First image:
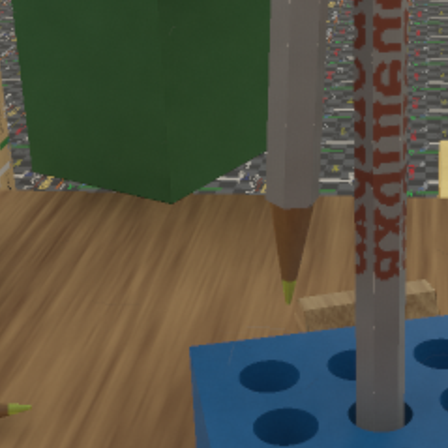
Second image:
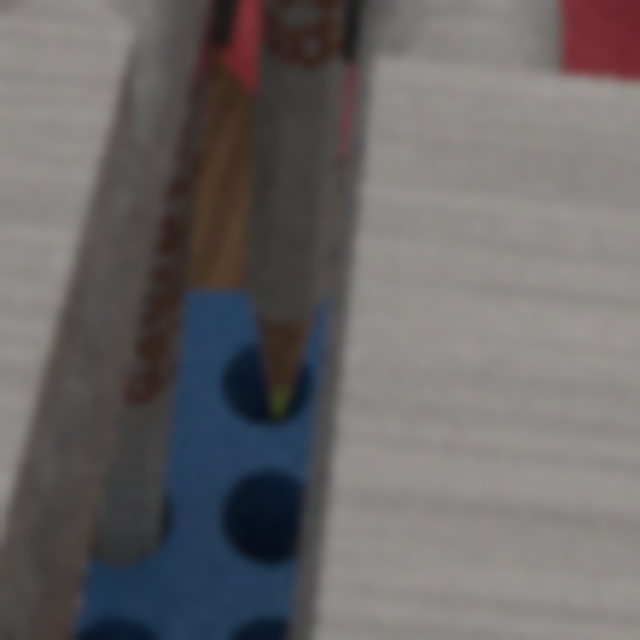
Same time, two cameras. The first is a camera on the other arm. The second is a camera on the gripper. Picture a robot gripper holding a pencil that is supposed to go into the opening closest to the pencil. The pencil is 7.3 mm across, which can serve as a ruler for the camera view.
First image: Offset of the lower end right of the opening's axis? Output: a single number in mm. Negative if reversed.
0.9
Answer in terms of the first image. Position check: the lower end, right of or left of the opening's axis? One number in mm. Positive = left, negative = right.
-0.9
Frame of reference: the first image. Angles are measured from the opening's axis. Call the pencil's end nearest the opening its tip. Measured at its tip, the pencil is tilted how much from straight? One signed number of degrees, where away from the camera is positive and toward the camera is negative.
+3°
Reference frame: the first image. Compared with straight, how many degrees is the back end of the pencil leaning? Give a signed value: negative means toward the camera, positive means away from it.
-3°
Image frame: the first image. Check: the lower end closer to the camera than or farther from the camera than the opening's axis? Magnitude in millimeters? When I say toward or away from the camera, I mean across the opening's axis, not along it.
Farther, 1.3 mm
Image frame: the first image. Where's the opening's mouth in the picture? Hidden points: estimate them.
(285, 426)
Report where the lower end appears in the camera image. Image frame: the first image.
(288, 303)
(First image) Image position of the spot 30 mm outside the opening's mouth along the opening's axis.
(279, 237)
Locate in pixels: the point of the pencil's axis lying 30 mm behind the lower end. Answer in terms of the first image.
(295, 101)
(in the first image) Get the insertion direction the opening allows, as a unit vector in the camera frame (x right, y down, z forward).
[0.02, 0.93, 0.38]
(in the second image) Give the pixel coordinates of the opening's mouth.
(269, 516)
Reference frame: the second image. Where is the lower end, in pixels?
(278, 411)
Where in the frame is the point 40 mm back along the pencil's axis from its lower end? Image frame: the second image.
(301, 91)
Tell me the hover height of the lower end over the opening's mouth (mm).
19.2 mm
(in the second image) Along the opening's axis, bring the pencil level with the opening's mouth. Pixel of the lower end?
(258, 528)
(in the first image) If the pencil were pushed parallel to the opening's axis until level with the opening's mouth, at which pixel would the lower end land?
(292, 420)
